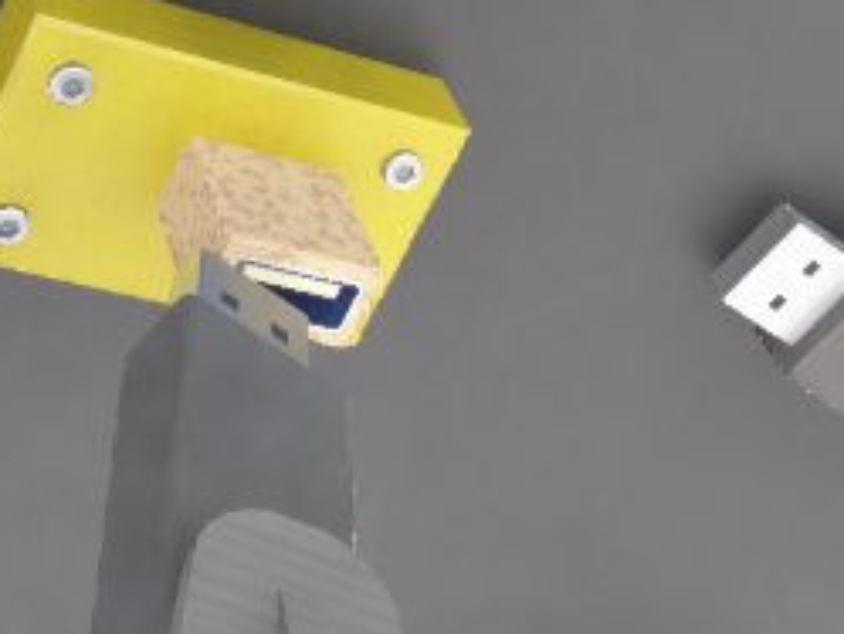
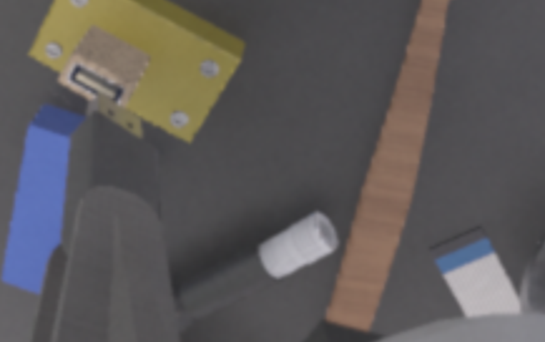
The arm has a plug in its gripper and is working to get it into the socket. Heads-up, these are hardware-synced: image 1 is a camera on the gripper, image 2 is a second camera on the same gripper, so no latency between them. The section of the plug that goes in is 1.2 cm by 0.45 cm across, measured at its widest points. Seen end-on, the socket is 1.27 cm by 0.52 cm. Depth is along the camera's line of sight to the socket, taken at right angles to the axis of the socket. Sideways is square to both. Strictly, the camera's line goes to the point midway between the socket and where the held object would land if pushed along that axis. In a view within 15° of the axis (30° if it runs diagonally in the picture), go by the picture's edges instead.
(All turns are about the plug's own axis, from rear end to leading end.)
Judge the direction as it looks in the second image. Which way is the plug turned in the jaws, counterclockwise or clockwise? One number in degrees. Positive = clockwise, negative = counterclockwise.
14
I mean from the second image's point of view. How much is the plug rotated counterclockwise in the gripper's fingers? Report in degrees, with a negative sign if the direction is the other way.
-14
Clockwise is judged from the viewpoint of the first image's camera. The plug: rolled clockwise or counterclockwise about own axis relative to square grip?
Clockwise
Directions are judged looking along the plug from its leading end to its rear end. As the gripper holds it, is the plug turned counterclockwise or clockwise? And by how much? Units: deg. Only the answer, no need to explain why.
Counterclockwise, 14°
